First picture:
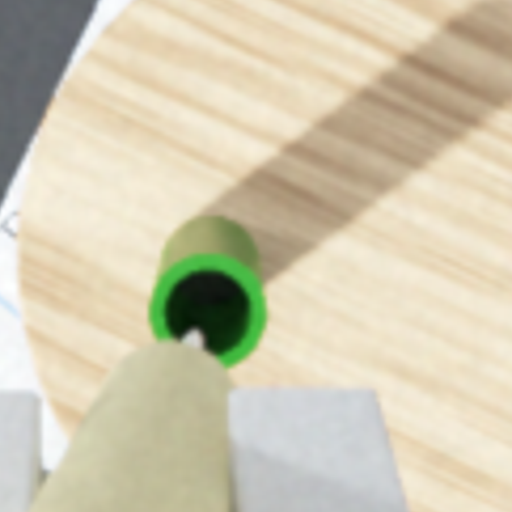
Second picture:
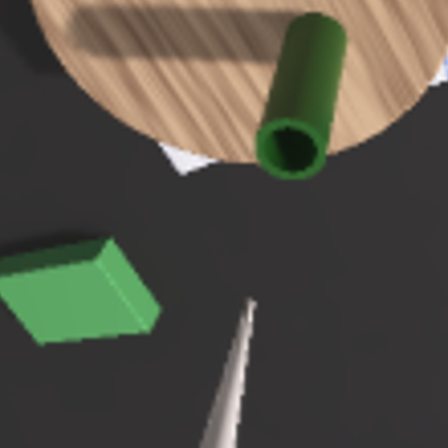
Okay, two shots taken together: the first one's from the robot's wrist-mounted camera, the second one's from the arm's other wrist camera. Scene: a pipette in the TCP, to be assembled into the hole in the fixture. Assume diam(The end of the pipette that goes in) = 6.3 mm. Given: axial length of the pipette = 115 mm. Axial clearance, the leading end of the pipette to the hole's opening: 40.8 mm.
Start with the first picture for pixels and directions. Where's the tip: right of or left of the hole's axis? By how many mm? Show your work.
Tip at (193, 338), hole at (208, 313)
Gap along the axis ≈ 40.8 mm
Pushed straight in, it lands at (198, 283)
Its miss has a component of 9.7 px left
Scale that way ≈ 8.5 px/mm
Offset = 9.7 / 8.5 = 1.1 mm
Final answer: 1.1 mm left

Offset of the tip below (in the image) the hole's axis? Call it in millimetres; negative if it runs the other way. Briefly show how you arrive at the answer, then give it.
Tip at (193, 338), hole at (208, 313)
Gap along the axis ≈ 40.8 mm
Pushed straight in, it lands at (198, 283)
Its miss has a component of 29.2 px up in the image
Scale that way ≈ 8.48 px/mm
Offset = 29.2 / 8.48 = 3.4 mm
Final answer: -3.4

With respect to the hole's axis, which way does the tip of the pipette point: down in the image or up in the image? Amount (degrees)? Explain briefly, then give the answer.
Tip at (193, 338)
50 mm back along its center line: (164, 425)
If it were straight, that would be at (184, 443)
The difference has a component of 17.9 px up in the image
At about 13.42 px/mm, that's 17.9 / 13.42 = 1.3 mm
Its rear end leans asin(1.3 / 50) = 1° that way, so its tip points down in the image
Final answer: 1° down

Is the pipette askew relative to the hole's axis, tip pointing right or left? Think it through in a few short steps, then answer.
Tip at (193, 338)
50 mm back along its center line: (164, 425)
If it were straight, that would be at (184, 443)
The difference has a component of 20.3 px left
At about 13.46 px/mm, that's 20.3 / 13.46 = 1.5 mm
Its rear end leans asin(1.5 / 50) = 2° that way, so its tip points right
Final answer: right
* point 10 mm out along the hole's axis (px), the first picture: (207, 325)
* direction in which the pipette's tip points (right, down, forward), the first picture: [0.08, 0.01, 1.00]
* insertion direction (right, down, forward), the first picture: [0.05, -0.02, 1.00]
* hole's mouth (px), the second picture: (290, 150)
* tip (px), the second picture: (250, 302)
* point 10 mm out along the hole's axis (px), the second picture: (283, 179)
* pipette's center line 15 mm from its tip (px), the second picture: (235, 367)
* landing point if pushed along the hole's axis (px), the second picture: (284, 164)
